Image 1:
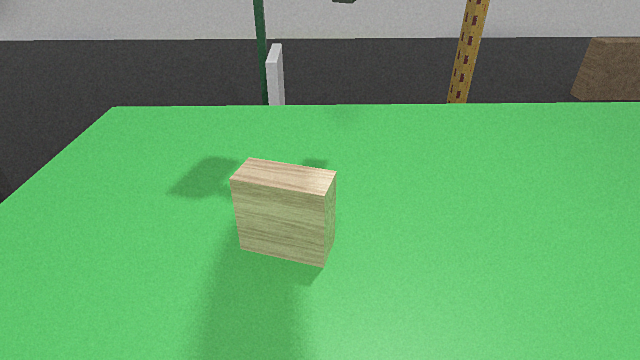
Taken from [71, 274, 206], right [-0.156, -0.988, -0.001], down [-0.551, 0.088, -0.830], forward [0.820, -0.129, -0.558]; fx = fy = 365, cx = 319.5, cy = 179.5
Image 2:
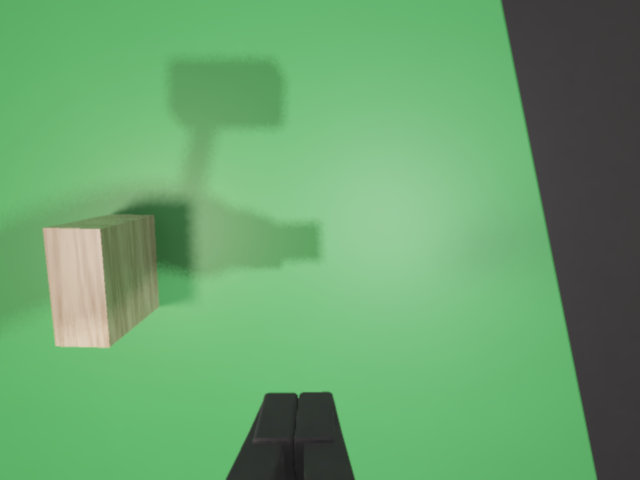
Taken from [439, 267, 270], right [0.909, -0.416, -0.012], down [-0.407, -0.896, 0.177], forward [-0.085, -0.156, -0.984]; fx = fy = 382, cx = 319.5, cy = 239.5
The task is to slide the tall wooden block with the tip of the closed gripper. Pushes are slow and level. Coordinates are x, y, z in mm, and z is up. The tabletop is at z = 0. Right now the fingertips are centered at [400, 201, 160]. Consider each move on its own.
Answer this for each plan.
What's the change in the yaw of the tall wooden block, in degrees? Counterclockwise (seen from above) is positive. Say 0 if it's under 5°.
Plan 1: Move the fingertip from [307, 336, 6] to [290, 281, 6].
0
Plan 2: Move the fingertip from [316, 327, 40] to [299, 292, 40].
0
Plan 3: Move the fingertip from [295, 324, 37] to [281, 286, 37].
8
